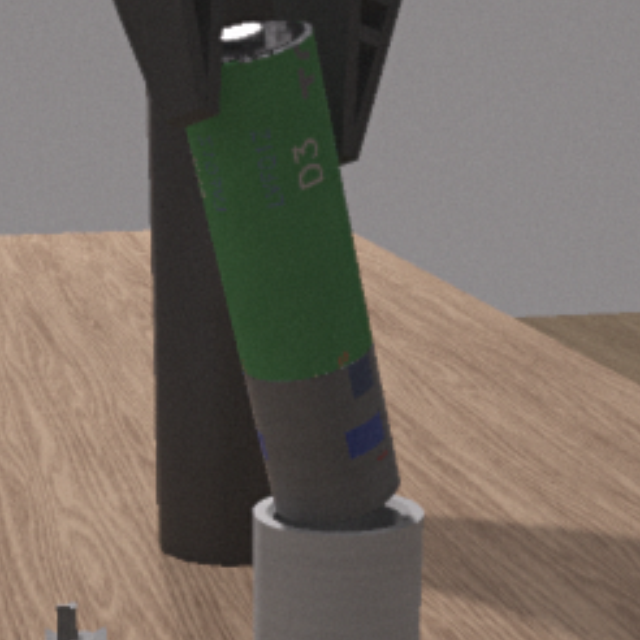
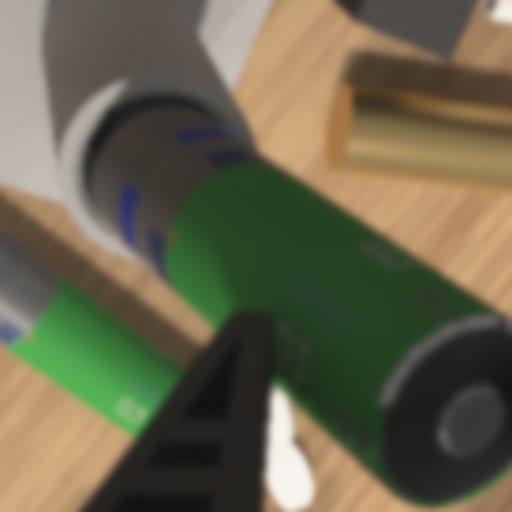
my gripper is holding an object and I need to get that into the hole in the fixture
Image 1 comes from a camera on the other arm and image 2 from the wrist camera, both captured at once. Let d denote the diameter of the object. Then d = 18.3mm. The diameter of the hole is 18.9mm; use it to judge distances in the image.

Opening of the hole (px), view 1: (338, 511)
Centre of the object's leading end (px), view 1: (337, 493)
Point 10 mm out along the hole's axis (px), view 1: (339, 443)
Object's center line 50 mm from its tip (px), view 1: (265, 157)
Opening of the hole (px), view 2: (160, 170)
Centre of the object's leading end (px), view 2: (163, 178)
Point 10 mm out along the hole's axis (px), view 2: (170, 197)
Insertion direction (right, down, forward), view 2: [-0.27, -0.36, 0.89]
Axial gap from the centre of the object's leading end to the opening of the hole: 3 mm
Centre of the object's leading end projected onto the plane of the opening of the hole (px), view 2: (160, 171)
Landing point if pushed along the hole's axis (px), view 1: (337, 510)

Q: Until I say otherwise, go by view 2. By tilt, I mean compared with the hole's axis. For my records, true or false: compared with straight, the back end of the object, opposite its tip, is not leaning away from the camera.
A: False

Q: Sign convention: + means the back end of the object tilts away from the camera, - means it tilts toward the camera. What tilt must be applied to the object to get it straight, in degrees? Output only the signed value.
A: -5

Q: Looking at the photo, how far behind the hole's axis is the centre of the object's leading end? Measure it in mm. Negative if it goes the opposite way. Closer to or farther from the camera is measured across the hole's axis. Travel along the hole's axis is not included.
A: 0

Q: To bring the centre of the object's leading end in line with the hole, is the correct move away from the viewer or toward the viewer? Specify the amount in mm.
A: 0 mm

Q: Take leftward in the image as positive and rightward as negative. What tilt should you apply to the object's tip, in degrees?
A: -16°

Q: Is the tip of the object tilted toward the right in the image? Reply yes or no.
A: no

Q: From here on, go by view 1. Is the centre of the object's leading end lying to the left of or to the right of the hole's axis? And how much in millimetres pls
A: 0 mm
